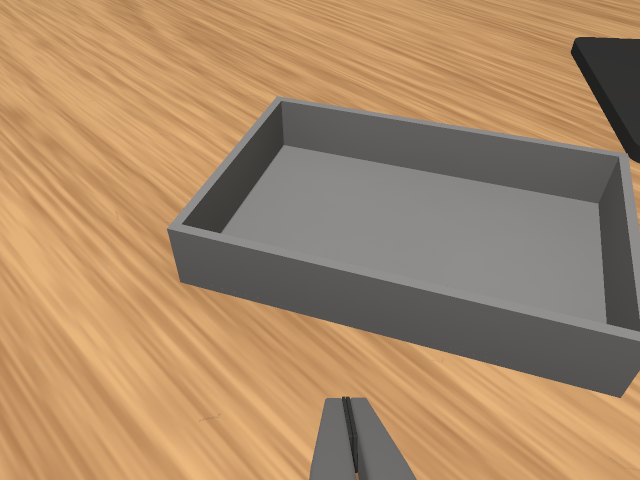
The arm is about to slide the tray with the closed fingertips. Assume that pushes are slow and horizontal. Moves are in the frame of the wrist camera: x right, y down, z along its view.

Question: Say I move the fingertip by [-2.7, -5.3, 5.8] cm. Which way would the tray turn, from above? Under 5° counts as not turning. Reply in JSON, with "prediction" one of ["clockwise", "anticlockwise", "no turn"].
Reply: {"prediction": "clockwise"}
